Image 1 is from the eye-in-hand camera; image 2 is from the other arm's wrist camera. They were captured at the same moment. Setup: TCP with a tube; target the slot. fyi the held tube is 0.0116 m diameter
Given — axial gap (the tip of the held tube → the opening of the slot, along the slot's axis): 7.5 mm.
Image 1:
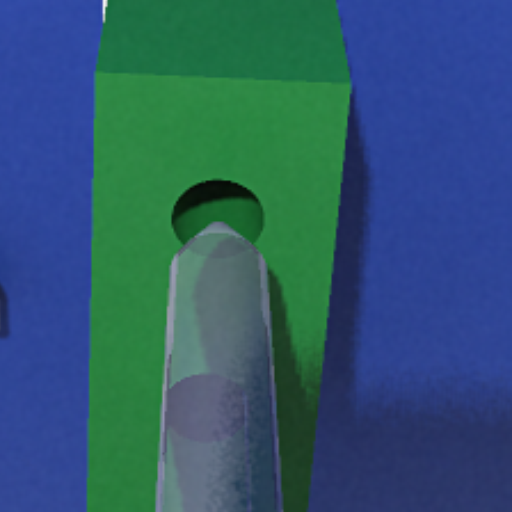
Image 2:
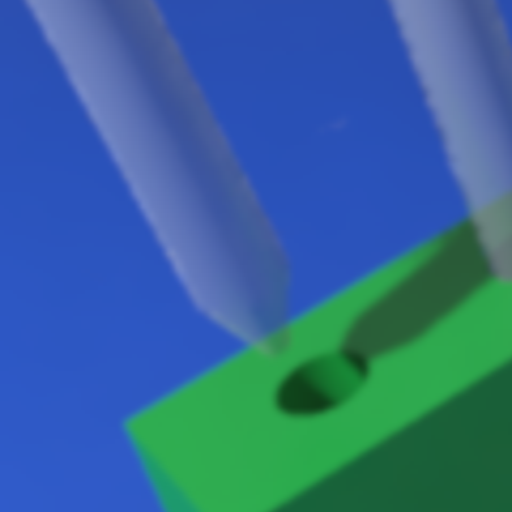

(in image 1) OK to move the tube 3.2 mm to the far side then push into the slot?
No. Swing the tube's rear end 5° to the far side, pivoting on its tip. Then make that move, and slide it straight in.
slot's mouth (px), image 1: (217, 219)
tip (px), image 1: (218, 231)
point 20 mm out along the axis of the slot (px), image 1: (218, 315)
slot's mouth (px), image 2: (322, 383)
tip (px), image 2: (278, 347)
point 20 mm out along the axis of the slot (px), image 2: (265, 247)
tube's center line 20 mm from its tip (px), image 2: (207, 216)
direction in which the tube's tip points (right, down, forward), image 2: [0.36, 0.83, 0.43]
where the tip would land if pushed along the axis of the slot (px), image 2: (299, 397)
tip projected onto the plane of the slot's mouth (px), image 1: (218, 198)
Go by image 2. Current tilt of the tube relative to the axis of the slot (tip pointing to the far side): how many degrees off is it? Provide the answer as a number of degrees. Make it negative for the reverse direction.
1
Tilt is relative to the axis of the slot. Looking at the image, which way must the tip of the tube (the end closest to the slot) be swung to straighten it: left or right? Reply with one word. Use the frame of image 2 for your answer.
left
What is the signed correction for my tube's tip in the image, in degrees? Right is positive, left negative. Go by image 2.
-4°
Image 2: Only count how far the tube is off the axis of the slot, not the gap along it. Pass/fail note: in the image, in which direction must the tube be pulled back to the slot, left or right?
Right
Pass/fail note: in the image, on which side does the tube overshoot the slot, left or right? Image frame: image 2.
Left
